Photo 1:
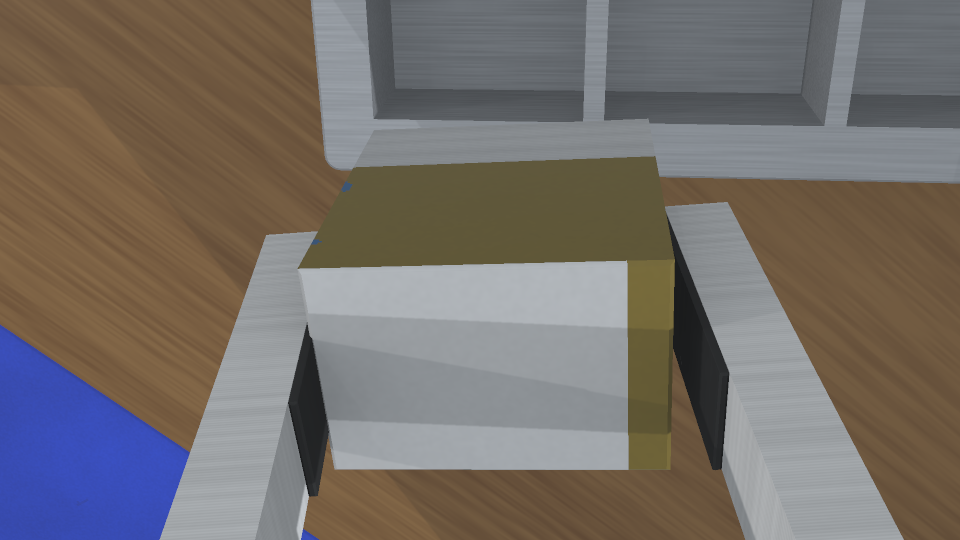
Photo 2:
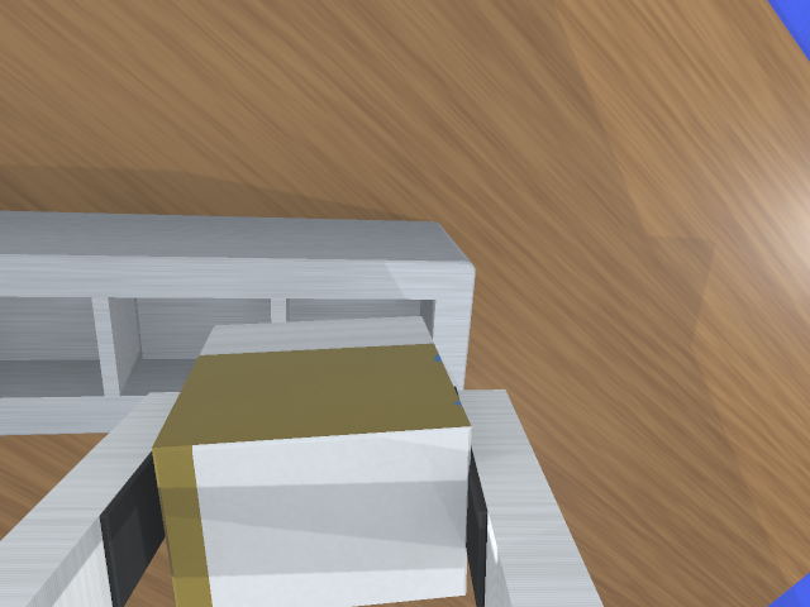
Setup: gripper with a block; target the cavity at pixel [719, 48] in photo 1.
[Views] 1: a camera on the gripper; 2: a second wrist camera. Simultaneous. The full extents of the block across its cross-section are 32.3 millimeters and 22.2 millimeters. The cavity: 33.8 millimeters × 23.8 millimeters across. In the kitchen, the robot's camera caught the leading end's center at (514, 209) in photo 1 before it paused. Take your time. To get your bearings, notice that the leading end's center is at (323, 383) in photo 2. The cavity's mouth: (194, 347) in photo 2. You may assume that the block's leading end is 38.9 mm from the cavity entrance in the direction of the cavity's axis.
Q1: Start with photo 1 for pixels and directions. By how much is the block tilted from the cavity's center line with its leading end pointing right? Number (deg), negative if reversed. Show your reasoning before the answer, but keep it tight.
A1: Leading end at (514, 209)
30 mm back along its center line: (495, 339)
If it were straight, that would be at (491, 327)
The difference has a component of 4.5 px right
At about 10.46 px/mm, that's 4.5 / 10.46 = 0.4 mm
Its tail end leans asin(0.4 / 30) = 1° that way, so its leading end points left
Answer: -1
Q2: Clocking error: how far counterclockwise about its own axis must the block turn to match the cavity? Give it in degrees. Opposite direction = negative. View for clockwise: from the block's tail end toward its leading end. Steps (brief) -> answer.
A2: Across its leading end, its midline runs from (385, 213) to (647, 205)
Matched to the cavity, that would run from (385, 206) to (647, 212)
So it's rolled about 3° counterclockwise
Answer: -3
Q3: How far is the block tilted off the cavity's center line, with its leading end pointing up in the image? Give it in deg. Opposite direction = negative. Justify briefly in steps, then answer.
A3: Leading end at (514, 209)
30 mm back along its center line: (495, 339)
If it were straight, that would be at (491, 327)
The difference has a component of 12.1 px down in the image
At about 9.17 px/mm, that's 12.1 / 9.17 = 1.3 mm
Its tail end leans asin(1.3 / 30) = 2° that way, so its leading end points up in the image
Answer: 2
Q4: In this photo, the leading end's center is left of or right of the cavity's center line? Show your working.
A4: Leading end at (514, 209), cavity at (719, 48)
Gap along the axis ≈ 38.9 mm
Pushed straight in, it lands at (532, 118)
Its miss has a component of 181.9 px left
Scale that way ≈ 6.5 px/mm
Offset = 181.9 / 6.5 = 28.0 mm
Answer: left
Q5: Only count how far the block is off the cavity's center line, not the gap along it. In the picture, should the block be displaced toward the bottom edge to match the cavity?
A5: No
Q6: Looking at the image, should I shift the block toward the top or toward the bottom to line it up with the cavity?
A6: Shift it toward the top of the image.
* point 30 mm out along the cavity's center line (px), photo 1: (748, 102)
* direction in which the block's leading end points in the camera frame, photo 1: [0.09, -0.47, 0.88]
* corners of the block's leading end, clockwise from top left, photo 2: (215, 324), (421, 315), (420, 436), (228, 449)
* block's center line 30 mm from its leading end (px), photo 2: (322, 495)
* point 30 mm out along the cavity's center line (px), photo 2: (162, 418)
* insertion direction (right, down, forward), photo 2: [-0.13, -0.35, 0.93]
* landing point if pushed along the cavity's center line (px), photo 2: (322, 301)
